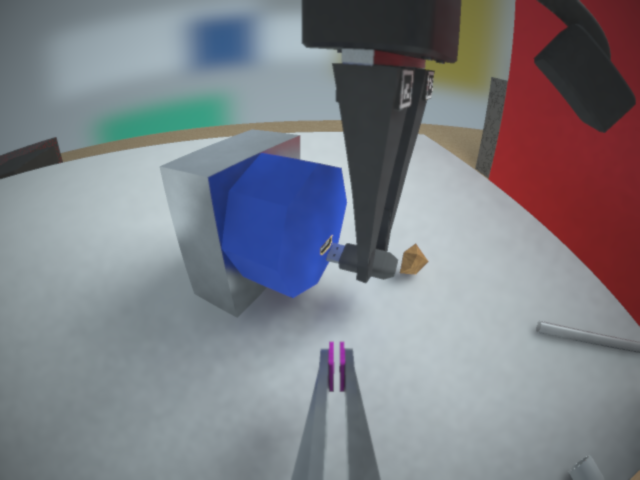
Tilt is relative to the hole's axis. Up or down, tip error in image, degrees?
Down 5°
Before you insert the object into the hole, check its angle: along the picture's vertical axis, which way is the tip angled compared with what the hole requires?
Down
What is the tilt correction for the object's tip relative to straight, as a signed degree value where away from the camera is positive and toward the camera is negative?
+6°
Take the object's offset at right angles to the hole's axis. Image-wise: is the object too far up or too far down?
Too far down
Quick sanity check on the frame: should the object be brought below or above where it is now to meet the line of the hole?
Above
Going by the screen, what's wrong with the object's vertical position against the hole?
It's low
